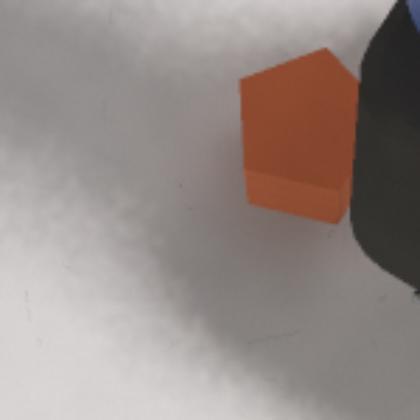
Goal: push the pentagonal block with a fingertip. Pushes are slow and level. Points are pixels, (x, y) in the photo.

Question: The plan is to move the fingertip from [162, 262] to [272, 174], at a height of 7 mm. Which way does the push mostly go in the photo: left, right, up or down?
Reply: right

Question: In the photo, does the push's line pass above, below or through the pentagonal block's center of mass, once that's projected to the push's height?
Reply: Through it

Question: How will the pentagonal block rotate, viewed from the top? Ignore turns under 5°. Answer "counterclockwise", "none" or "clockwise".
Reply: none
